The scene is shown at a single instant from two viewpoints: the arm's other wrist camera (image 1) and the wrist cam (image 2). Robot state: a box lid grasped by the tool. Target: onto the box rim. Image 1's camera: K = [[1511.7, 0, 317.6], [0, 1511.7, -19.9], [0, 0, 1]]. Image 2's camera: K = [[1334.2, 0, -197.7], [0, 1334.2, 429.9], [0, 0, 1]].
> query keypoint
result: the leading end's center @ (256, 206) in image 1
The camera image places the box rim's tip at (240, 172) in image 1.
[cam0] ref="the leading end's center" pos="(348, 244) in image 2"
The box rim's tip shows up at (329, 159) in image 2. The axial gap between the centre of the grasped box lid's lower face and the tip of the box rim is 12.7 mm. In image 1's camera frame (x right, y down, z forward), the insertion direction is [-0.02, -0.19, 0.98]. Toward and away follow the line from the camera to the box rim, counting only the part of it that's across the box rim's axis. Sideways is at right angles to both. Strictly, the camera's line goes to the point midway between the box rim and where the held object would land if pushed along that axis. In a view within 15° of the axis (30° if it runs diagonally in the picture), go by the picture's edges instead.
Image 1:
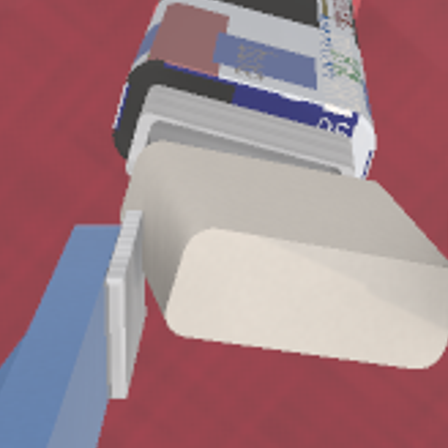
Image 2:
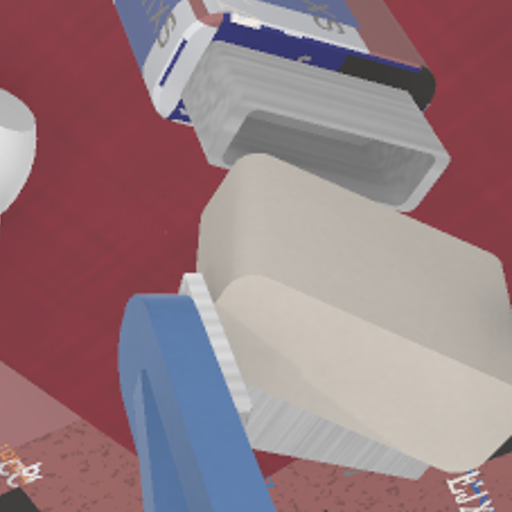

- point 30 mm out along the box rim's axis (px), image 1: (229, 281)
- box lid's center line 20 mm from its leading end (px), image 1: (318, 299)
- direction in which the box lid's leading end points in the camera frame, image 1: [-0.31, -0.26, 0.91]
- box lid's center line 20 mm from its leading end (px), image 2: (357, 374)
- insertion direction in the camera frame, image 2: [-0.03, -0.72, 0.70]
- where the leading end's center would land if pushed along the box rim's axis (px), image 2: (308, 165)
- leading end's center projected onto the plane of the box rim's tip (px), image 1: (259, 166)
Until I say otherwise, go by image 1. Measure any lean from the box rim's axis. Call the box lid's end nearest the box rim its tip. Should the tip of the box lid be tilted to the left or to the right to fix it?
The tip should be tilted to the right.
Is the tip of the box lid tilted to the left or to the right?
The tip is tilted to the left.
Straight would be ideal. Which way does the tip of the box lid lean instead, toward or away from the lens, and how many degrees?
Toward the lens, 3.1°
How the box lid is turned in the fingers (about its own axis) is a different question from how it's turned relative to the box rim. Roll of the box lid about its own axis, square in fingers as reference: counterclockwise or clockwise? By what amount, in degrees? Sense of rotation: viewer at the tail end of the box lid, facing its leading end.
clockwise, 17.9°
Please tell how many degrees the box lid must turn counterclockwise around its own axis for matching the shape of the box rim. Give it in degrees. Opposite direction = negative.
1.4
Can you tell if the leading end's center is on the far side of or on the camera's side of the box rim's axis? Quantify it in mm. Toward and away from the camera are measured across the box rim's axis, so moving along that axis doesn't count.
camera's side, 0.8 mm
